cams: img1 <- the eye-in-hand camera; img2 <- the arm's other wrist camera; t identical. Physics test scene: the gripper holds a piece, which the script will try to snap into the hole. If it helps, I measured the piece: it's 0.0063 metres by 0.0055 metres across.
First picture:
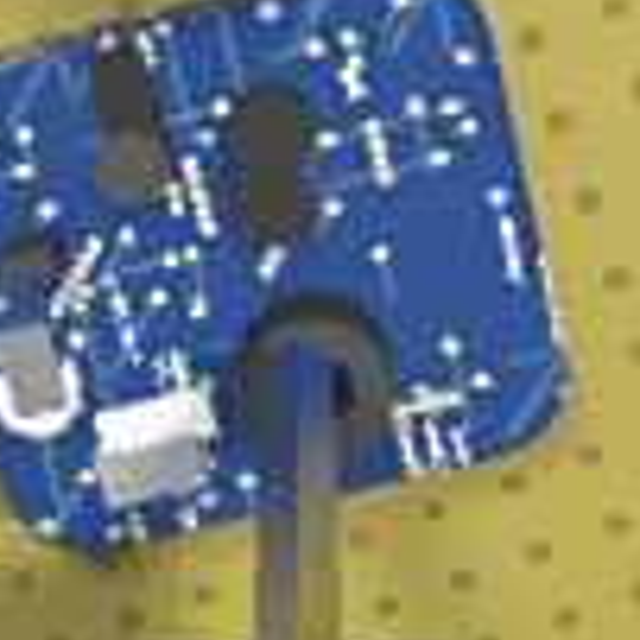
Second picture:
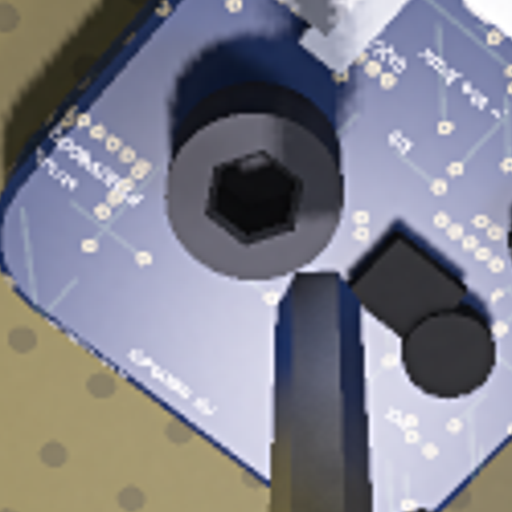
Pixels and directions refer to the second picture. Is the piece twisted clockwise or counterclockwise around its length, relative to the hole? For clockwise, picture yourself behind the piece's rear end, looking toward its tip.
clockwise
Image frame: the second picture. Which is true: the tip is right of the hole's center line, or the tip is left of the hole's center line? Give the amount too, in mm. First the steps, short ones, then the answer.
Tip at [318, 303], hole at [254, 198]
Gap along the axis ≈ 11.1 mm
Pushed straight in, it lands at [317, 250]
Its miss has a component of 65.0 px right
Scale that way ≈ 12.73 px/mm
Offset = 65.0 / 12.73 = 5.1 mm
Answer: right, 5.1 mm
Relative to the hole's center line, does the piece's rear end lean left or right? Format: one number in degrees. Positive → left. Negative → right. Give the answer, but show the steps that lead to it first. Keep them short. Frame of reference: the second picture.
Tip at [318, 303]
30 mm back along its center line: [320, 484]
If it were straight, that would be at [320, 486]
The difference has a component of 0.5 px right
At about 16.1 px/mm, that's 0.5 / 16.1 = 0.0 mm
Its rear end leans asin(0.0 / 30) = 0° that way
Answer: 0
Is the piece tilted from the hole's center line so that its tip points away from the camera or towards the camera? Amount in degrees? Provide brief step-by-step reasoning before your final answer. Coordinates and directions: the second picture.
If it were straight, the piece would be seen about 22° from end-on
It's seen about 22° from end-on
Its rear end leans 22 - 22 = 0°
Answer: 0 degrees
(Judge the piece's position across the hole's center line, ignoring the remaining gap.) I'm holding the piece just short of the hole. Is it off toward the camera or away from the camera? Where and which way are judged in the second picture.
It's off away from the camera.
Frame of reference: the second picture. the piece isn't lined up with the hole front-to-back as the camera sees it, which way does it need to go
forward, toward the camera
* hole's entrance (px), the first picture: [315, 395]
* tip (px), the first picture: [297, 372]
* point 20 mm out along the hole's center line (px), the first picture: [318, 488]
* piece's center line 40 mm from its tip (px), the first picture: [297, 600]
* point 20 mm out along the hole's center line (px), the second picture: [247, 294]
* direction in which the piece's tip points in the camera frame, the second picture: [0.00, -0.36, 0.93]
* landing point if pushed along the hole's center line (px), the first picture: [297, 326]
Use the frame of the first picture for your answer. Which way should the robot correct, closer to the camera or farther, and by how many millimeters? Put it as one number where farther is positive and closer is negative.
+6.5 mm
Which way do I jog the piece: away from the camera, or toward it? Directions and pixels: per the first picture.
away
